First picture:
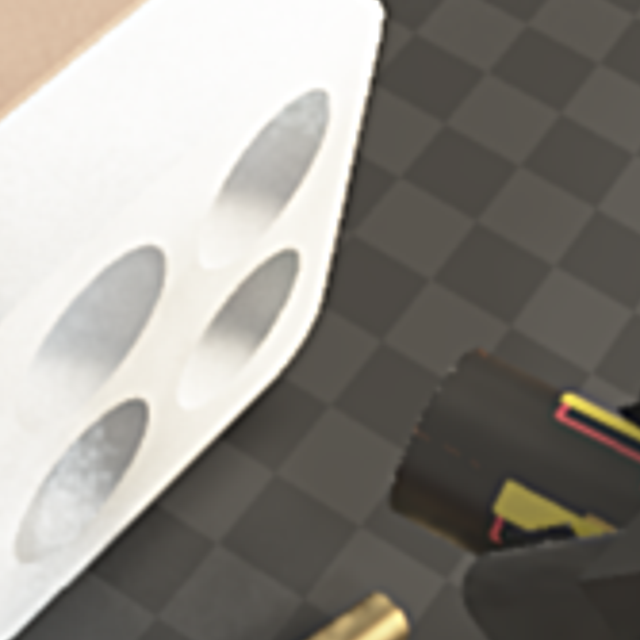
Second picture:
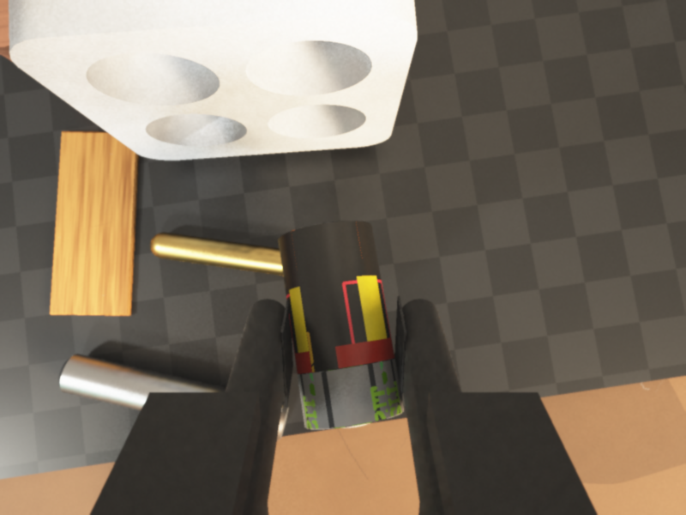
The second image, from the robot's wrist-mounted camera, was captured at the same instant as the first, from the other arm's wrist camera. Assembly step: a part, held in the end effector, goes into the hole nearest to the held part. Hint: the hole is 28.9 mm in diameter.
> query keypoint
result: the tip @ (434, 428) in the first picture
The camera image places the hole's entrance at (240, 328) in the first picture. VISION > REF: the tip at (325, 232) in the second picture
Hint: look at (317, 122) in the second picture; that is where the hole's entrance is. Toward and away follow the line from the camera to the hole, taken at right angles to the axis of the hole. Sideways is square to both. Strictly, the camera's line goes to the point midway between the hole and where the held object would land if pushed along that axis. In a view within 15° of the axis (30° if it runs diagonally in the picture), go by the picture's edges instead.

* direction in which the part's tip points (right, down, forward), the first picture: [-0.83, -0.40, 0.39]
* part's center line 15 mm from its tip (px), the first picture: (528, 477)
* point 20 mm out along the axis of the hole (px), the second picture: (322, 189)
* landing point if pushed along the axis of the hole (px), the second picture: (316, 113)
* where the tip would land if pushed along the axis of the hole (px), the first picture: (246, 297)
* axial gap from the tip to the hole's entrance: 33.7 mm

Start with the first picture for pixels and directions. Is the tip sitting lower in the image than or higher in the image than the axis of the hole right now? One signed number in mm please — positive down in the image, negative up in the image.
-4.2

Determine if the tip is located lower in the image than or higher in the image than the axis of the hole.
higher
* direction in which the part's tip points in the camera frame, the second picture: [-0.16, -0.97, 0.17]

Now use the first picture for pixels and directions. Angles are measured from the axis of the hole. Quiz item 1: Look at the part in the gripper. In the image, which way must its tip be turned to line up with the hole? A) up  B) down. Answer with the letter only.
A

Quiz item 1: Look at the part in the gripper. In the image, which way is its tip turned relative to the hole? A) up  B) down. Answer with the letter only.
B
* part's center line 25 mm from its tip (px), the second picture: (339, 323)

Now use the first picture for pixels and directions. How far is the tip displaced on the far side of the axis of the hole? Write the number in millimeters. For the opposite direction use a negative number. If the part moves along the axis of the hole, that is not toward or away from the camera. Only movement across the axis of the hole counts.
-6.5

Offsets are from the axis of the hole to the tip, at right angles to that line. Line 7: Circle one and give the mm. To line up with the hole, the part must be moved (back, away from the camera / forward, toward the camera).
Back, away from the camera, 6.5 mm
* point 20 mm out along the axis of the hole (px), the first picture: (348, 404)

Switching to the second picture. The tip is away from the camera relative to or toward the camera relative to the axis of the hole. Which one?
toward

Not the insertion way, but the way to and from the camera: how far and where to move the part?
7.8 mm farther from the camera
